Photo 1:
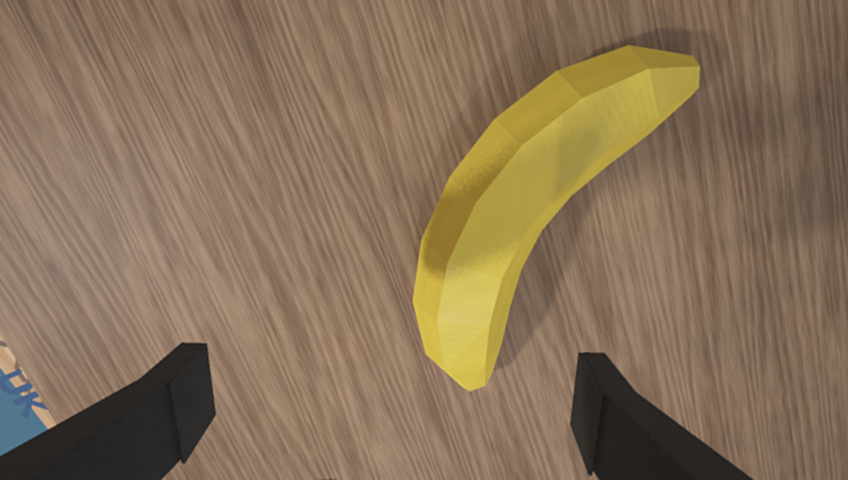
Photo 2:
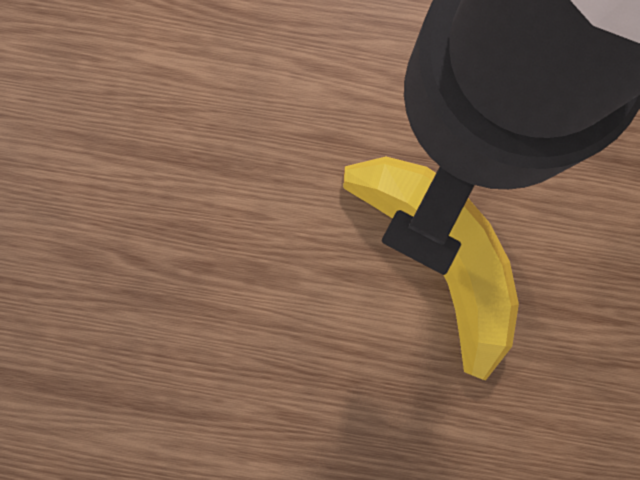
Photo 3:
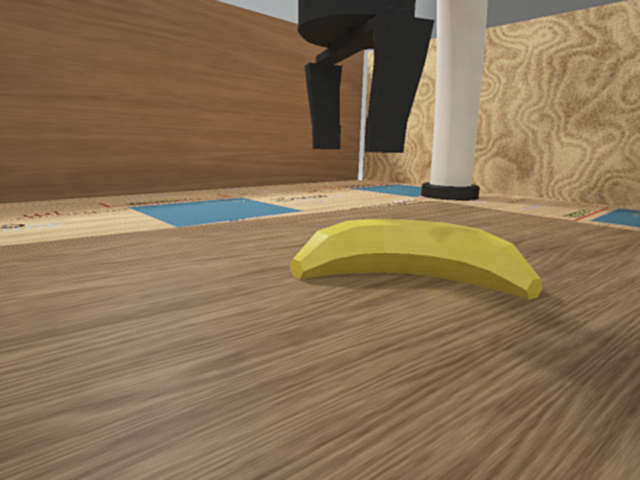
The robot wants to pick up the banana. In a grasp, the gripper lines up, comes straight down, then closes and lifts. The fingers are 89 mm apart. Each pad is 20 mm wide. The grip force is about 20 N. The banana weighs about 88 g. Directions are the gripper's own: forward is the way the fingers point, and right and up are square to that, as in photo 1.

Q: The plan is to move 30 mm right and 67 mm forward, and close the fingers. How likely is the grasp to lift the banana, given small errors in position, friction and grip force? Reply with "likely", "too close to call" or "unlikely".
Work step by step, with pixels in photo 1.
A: Open fingertips: (366, 279) and (611, 285)
Their height above the table: 7 mm
Way in: clear.
The fingers overlap it by 24 mm from their tips.
Width at the pads: 35 mm
Once gripped, the pads press on it head-on.
Weight: about 88 g
Center of mass: (515, 214), 34 mm horizontally from the middle of where it's gripped
The pads can hold that.
Answer: likely
